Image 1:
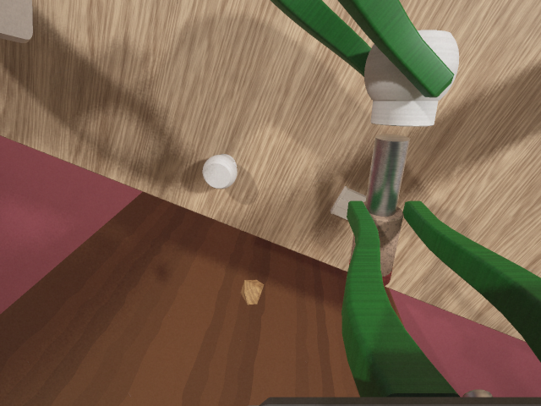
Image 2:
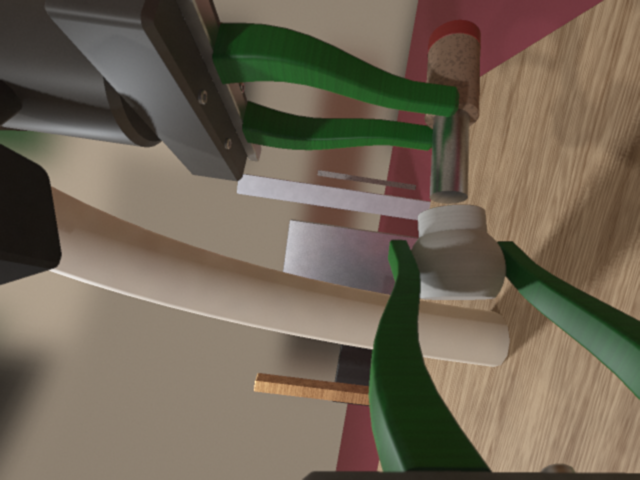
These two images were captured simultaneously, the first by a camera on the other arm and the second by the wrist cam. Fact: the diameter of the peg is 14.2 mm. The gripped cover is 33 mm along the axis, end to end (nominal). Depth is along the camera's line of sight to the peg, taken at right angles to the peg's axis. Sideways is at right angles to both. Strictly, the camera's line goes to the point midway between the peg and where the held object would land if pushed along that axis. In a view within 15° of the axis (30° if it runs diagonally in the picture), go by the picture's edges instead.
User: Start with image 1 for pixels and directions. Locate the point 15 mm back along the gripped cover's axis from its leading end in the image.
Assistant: (406, 86)
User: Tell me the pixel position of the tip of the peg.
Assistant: (392, 137)
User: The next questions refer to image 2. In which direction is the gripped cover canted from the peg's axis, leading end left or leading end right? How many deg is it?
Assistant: Left, 6°
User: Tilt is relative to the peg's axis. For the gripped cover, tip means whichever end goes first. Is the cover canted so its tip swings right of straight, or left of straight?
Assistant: Left
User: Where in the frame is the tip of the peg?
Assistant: (448, 197)
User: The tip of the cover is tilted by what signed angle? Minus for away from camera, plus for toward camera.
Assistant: +2°
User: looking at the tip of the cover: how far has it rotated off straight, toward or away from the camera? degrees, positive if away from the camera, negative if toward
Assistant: -2°
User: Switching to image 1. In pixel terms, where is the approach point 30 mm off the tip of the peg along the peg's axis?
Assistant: (405, 60)
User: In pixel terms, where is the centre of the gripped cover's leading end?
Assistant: (401, 123)
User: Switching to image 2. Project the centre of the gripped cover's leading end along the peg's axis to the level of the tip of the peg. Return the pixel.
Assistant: (451, 201)
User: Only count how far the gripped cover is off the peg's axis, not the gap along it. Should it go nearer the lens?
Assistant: Yes
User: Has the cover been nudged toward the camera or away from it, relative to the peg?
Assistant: Away from it
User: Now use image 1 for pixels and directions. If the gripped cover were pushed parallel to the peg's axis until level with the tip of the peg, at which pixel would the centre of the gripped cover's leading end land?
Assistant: (398, 136)
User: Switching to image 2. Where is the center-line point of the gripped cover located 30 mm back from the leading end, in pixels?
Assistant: (456, 290)
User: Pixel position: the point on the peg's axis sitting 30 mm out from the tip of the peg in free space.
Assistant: (445, 273)
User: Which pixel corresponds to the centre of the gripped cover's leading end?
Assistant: (450, 214)
